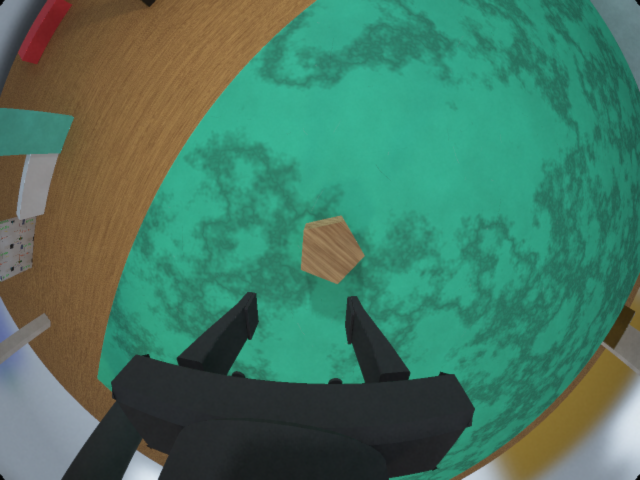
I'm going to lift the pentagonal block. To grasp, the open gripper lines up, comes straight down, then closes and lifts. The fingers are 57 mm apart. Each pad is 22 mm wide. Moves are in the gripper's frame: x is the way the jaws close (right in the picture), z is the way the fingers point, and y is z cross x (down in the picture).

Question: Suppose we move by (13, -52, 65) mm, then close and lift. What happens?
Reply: It slips out as the fingers close.
